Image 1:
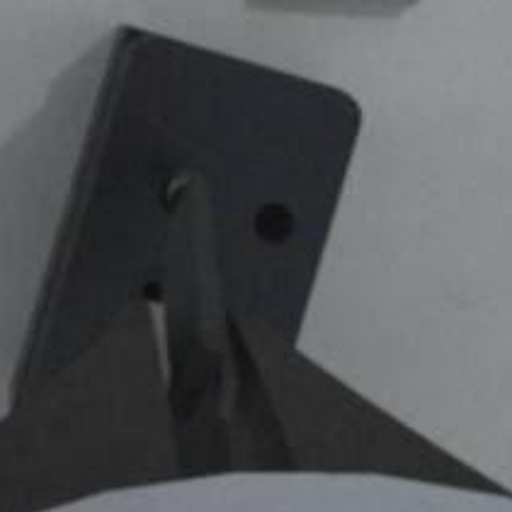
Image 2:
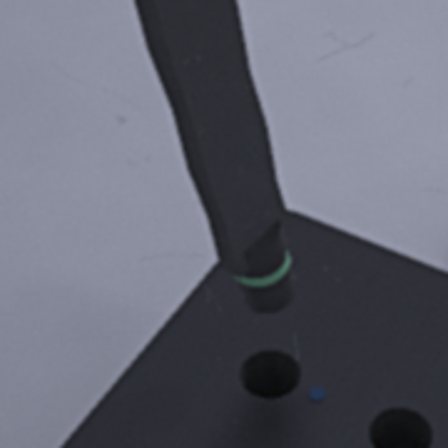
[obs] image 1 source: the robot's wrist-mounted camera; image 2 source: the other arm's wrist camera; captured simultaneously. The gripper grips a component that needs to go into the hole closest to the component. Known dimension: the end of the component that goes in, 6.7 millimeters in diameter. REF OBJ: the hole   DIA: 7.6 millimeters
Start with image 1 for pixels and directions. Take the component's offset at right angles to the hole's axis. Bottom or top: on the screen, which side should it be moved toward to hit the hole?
bottom
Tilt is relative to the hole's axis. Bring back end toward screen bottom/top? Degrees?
Toward screen top, 5°
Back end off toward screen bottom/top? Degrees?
Toward screen bottom, 5°
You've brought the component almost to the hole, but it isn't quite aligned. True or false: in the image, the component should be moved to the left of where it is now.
False
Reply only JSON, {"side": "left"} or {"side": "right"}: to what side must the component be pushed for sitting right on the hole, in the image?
{"side": "right"}
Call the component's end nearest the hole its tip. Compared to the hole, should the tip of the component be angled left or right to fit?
Left.
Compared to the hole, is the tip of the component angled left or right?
Right.
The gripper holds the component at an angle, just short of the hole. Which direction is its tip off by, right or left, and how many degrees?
Right, 9 degrees
